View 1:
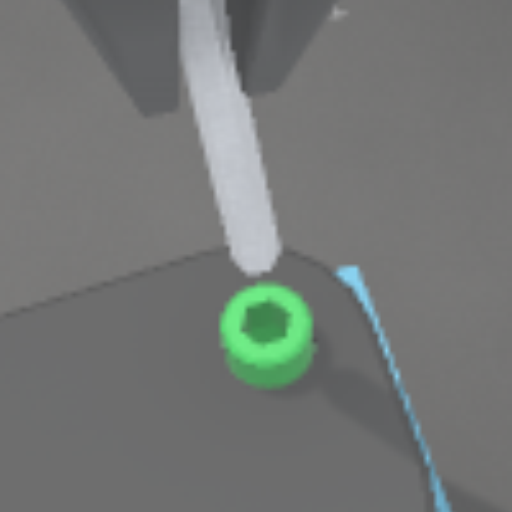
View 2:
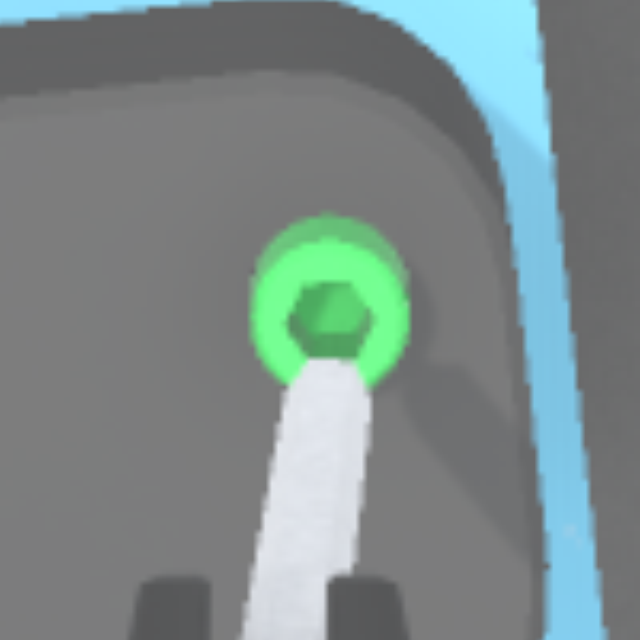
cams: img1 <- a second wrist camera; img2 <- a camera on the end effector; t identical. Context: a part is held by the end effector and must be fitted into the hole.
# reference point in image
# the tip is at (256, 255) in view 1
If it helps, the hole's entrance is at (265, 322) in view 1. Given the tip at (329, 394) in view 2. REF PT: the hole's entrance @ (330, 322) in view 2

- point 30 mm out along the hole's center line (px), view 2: (328, 552)
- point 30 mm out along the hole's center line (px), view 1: (241, 134)
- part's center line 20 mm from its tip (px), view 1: (226, 128)
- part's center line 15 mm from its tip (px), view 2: (311, 516)
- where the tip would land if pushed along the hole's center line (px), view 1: (265, 320)

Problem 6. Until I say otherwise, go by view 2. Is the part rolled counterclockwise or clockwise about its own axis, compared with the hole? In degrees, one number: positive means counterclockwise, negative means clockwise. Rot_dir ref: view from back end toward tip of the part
-11.6

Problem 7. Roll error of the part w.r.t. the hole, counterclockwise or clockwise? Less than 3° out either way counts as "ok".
clockwise
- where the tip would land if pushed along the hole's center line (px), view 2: (329, 317)

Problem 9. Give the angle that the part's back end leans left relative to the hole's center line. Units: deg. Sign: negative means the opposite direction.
2.6

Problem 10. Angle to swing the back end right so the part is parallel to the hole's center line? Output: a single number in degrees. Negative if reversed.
2.6

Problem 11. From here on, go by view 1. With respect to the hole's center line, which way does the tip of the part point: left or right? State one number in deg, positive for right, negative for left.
2.5
